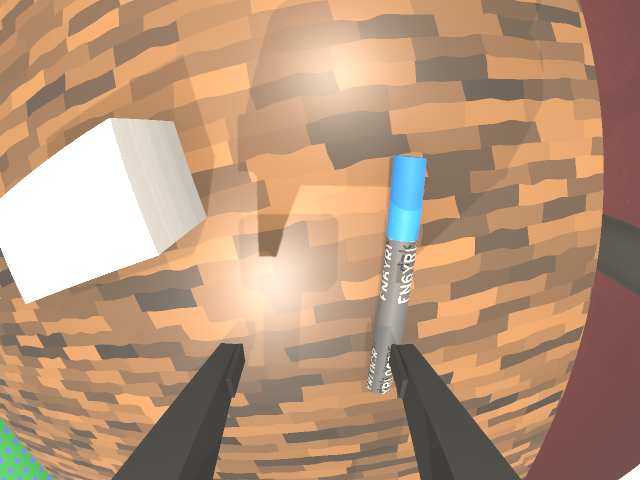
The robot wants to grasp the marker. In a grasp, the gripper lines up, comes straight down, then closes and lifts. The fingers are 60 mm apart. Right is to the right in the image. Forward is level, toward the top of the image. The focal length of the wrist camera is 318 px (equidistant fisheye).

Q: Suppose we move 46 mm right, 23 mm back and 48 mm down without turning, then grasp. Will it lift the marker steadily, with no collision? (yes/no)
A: yes

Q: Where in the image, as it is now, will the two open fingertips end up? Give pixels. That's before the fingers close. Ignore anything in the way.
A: [345, 333] and [443, 329]

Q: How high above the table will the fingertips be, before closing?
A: 6 mm
